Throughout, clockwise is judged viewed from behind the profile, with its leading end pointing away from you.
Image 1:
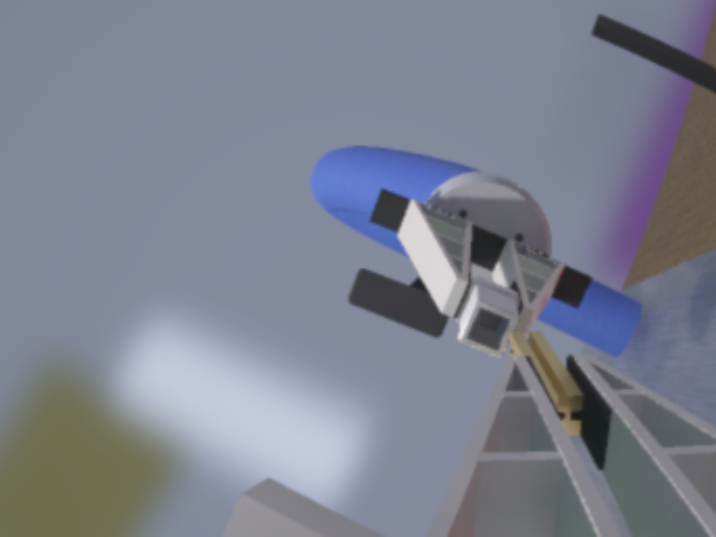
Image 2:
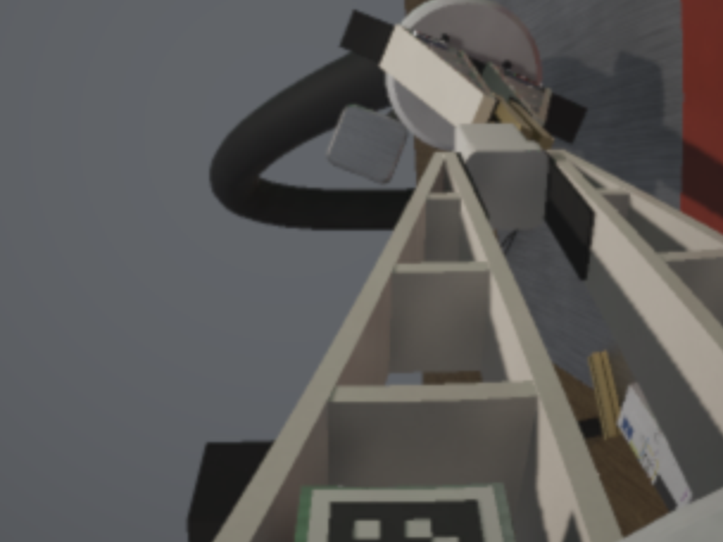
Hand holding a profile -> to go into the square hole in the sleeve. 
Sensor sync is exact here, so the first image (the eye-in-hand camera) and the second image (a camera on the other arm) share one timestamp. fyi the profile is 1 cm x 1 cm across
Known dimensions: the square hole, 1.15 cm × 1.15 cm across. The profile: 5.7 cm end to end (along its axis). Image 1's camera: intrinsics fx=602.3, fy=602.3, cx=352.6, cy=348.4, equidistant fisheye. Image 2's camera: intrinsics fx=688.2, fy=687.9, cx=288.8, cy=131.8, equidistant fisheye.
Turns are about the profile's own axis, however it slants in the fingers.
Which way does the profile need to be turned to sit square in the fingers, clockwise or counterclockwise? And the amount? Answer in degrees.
0°
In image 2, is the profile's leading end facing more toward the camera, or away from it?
toward
